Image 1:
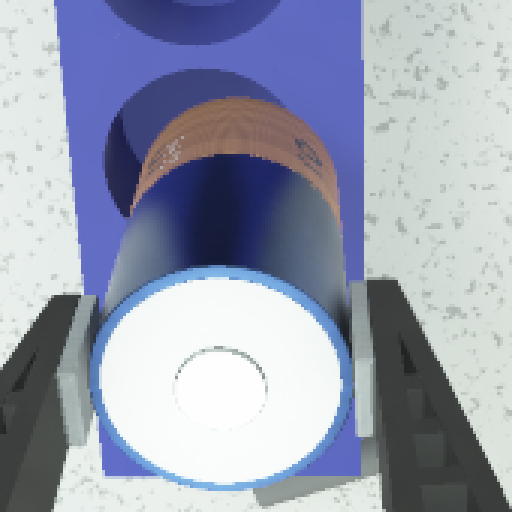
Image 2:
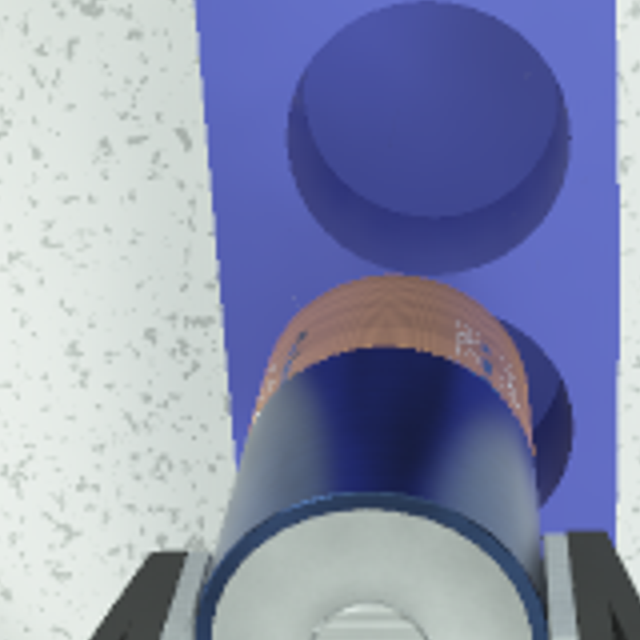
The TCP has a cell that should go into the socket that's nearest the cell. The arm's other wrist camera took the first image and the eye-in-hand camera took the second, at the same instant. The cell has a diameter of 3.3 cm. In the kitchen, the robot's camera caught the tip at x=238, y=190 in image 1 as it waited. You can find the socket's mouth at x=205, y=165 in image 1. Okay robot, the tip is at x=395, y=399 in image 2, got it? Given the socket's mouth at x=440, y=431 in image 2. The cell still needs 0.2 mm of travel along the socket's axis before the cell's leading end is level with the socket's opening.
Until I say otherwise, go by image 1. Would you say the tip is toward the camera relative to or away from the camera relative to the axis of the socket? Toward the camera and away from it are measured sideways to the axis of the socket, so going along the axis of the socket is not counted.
Away
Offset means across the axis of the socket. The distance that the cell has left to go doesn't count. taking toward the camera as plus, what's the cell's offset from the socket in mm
-3.7 mm
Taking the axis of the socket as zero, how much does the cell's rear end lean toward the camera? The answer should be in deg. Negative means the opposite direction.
0
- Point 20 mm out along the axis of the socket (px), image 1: x=197, y=215
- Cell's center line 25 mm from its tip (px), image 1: x=232, y=257
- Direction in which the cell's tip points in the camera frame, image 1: [0.11, -0.43, 0.90]
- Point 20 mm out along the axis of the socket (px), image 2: x=438, y=501
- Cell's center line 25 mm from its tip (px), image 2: x=387, y=485
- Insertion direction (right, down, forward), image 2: [0.11, -0.43, 0.90]
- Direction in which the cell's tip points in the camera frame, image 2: [0.11, -0.43, 0.90]
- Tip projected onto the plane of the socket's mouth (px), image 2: x=395, y=398
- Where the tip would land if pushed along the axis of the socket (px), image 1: x=238, y=190
